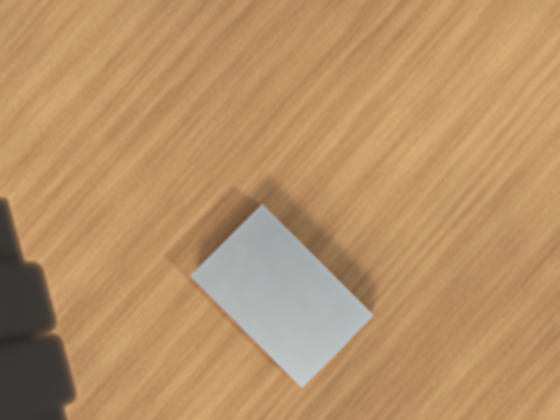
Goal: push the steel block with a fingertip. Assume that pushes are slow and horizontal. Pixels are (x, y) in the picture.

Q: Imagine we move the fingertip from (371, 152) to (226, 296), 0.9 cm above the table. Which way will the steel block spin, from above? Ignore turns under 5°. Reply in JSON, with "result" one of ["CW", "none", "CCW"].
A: {"result": "CCW"}
